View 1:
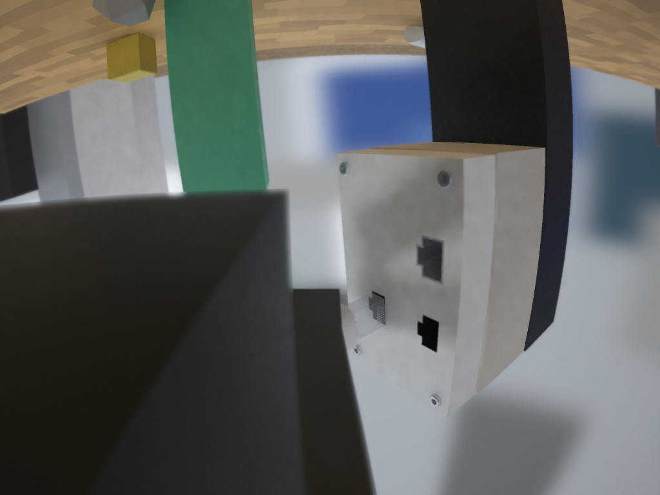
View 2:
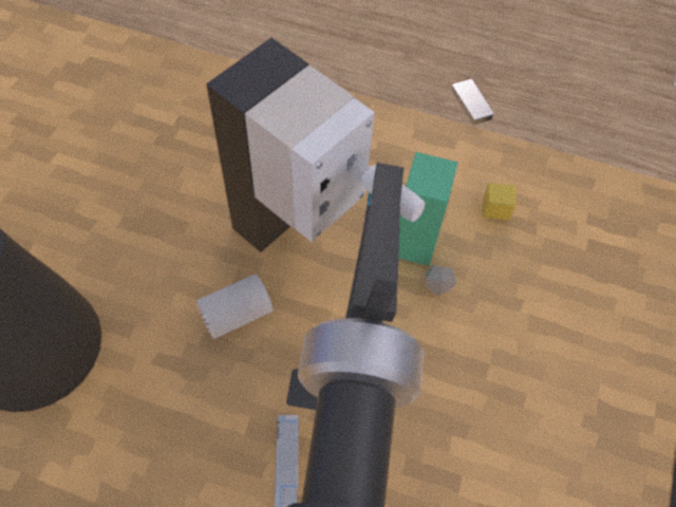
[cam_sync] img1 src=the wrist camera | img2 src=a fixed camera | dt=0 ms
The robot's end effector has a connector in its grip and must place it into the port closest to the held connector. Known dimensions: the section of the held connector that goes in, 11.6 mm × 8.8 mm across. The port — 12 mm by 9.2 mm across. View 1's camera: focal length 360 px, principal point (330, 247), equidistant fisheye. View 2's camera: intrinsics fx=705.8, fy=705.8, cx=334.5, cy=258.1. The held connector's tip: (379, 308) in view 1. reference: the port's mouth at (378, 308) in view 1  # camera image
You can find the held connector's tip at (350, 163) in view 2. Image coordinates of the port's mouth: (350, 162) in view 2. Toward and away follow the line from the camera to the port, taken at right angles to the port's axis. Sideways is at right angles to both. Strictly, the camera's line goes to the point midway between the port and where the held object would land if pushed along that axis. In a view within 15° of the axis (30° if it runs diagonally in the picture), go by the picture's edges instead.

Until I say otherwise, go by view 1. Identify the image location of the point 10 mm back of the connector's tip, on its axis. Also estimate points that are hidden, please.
(358, 319)
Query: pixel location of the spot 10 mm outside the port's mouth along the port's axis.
(357, 317)
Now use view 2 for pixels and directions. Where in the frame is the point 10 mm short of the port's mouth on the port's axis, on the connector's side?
(362, 171)
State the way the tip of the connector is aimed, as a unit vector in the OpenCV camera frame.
[-0.74, -0.58, 0.35]
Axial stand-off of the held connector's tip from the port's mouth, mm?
0.3 mm
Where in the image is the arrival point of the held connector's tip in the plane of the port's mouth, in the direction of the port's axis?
(350, 162)
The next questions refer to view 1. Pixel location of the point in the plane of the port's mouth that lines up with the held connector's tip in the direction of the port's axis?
(379, 308)
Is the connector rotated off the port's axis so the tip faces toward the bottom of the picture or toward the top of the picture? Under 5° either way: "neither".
neither
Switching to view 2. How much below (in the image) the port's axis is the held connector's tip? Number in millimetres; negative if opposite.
+0.6
